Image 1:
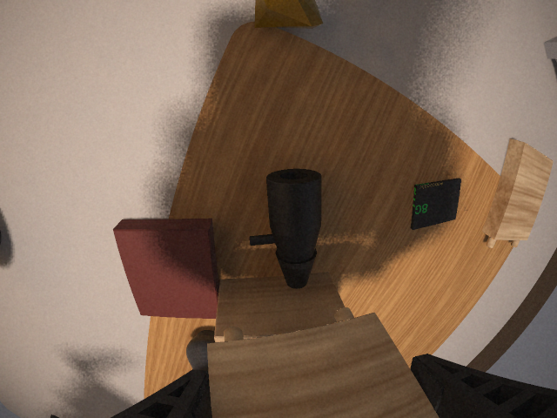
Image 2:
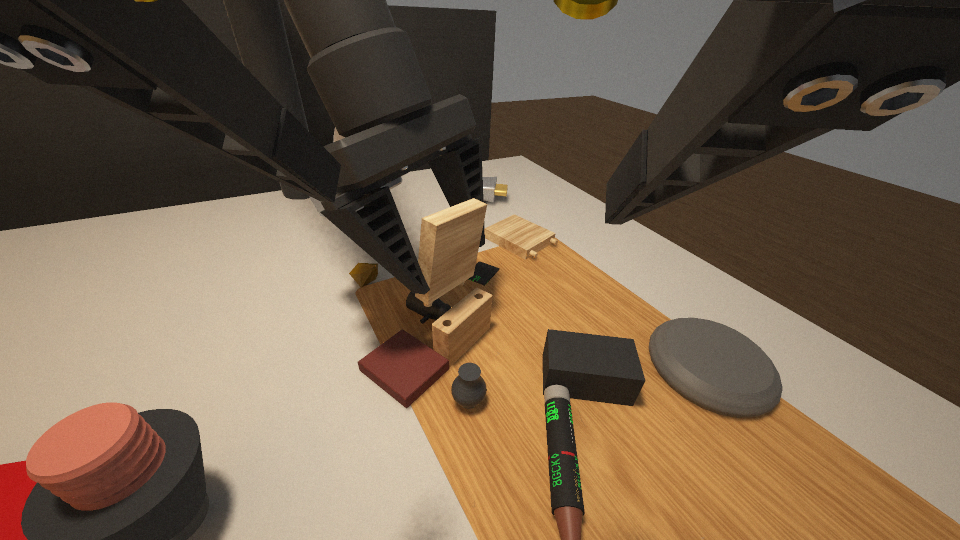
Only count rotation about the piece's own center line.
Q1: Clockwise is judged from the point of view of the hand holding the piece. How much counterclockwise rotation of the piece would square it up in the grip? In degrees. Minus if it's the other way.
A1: 1
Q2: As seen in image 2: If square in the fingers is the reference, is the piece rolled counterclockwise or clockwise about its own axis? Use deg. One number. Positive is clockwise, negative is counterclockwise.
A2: 1
